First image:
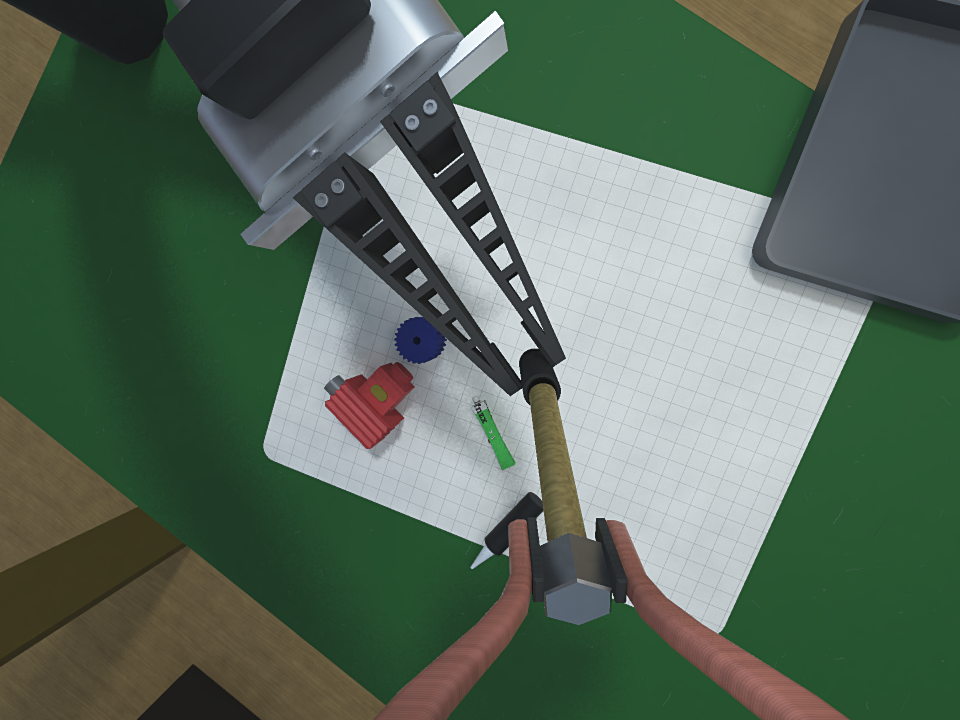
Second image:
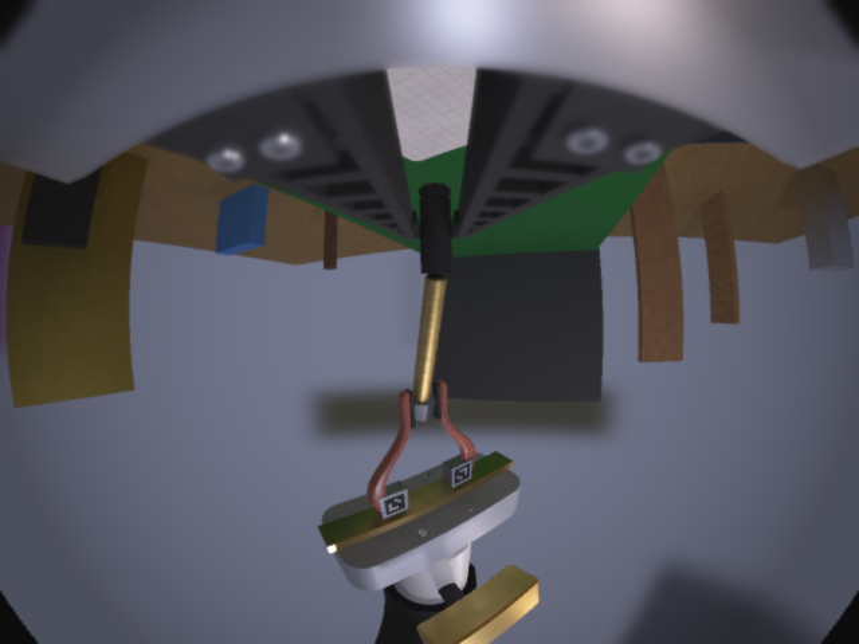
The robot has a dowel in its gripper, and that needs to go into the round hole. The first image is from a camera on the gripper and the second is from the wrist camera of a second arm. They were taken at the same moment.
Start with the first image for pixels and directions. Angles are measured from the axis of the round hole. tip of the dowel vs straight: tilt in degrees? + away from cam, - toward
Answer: -15°
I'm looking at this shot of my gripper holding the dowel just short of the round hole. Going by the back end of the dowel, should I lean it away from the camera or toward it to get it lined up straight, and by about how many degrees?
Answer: Toward the camera, 15°
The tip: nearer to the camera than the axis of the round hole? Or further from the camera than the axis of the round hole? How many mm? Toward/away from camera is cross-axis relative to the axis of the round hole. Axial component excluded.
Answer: 0.0 mm
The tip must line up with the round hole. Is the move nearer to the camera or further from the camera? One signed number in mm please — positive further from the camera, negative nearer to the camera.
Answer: 0.0
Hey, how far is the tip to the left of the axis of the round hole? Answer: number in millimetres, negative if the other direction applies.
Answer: 0.1
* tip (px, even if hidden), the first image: (542, 392)
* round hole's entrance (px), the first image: (541, 391)
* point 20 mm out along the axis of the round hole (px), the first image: (547, 413)
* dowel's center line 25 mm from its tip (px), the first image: (550, 441)
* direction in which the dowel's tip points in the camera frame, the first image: [0.02, -0.50, 0.87]
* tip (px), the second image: (436, 275)
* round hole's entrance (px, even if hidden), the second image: (436, 273)
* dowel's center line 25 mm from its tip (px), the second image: (429, 329)
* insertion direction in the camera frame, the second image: [-0.02, -0.98, -0.21]
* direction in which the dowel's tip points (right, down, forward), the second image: [0.12, -0.90, -0.42]
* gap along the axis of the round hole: 1.1 mm
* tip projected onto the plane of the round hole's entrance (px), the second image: (436, 273)
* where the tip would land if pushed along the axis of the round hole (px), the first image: (541, 391)
